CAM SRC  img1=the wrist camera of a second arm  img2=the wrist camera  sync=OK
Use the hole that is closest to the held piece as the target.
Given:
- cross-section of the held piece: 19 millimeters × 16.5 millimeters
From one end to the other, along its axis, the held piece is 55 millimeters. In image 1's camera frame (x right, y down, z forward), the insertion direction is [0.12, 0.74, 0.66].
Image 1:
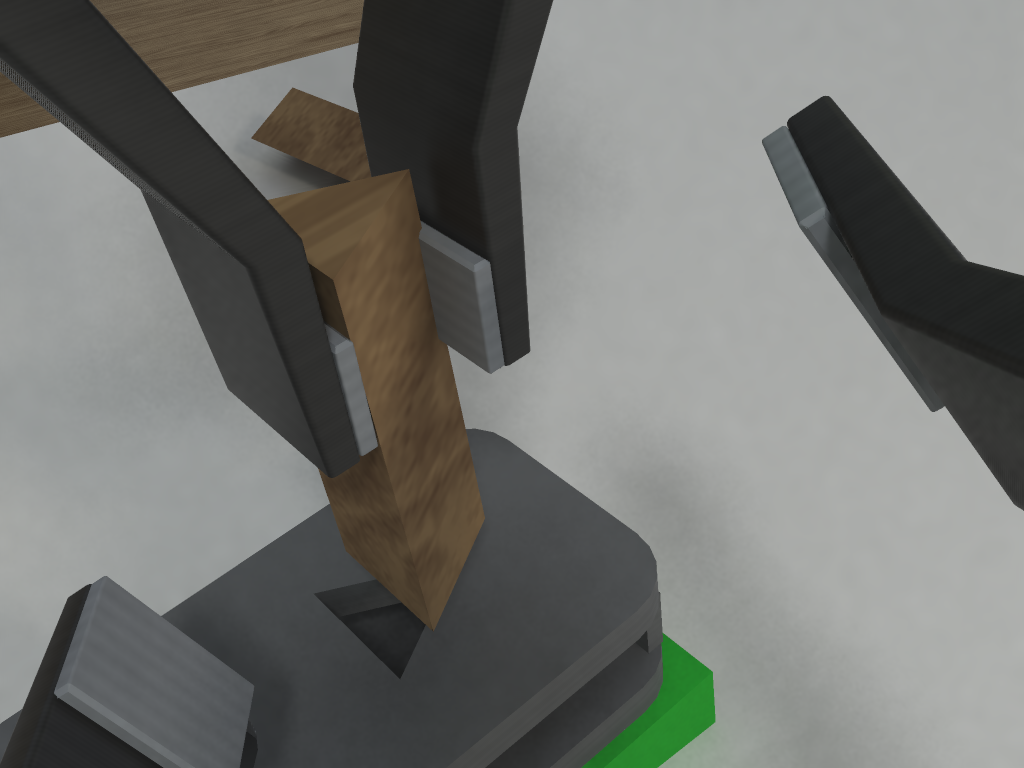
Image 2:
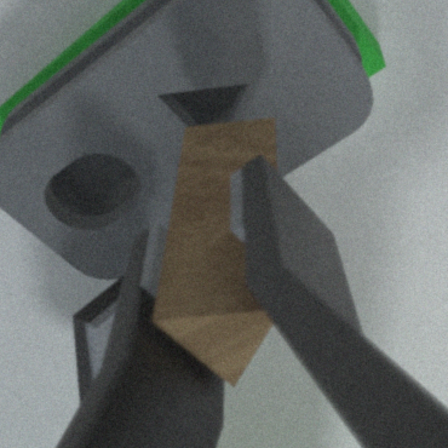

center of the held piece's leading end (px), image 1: [421, 565]
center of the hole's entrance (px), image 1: [389, 609]
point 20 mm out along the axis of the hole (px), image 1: [361, 511]
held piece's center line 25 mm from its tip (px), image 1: [383, 429]
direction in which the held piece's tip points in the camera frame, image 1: [0.13, 0.73, 0.67]
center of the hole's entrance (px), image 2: [207, 112]
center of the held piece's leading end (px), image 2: [233, 144]
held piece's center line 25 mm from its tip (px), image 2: [229, 216]
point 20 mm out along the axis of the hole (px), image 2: [202, 161]
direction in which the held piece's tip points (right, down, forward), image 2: [0.00, -0.60, 0.80]
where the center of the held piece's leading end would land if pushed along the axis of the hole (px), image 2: [234, 120]
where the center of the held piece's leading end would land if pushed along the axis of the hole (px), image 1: [434, 615]
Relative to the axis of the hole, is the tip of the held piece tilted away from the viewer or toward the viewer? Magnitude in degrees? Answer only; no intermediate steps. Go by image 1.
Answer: 0.4 deg away
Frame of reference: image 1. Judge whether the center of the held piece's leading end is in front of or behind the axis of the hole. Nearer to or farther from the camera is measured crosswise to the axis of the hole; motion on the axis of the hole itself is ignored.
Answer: in front
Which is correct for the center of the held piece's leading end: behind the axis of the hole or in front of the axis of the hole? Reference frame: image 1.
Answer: in front
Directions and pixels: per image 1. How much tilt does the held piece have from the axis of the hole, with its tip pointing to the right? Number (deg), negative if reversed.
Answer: 0.9
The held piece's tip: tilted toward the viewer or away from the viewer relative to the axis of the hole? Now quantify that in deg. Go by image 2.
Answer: 0.6 deg toward
